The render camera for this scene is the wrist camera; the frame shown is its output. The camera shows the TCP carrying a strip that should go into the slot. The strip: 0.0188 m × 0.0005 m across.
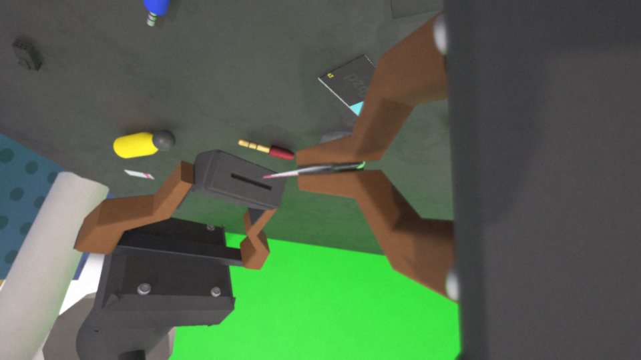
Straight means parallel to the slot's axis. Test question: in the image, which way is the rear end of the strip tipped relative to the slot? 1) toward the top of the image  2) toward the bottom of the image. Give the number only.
1

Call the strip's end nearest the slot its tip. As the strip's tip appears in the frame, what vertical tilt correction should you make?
Tip tilted up

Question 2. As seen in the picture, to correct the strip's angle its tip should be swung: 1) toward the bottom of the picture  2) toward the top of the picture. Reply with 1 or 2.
2

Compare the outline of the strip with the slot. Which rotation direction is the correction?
Clockwise

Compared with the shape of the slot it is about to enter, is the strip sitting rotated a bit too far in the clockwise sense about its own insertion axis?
No

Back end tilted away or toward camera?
toward

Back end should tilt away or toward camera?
away

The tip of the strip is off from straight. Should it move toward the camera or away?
toward

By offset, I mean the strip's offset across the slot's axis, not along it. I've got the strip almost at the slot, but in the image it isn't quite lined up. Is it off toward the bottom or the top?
top

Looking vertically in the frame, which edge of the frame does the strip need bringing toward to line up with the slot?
The bottom edge

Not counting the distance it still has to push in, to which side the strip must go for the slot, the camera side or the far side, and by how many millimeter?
To the camera side, 4.1 mm.

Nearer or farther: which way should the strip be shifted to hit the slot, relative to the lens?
Nearer

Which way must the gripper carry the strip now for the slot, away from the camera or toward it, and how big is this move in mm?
Toward the camera, 4.1 mm.
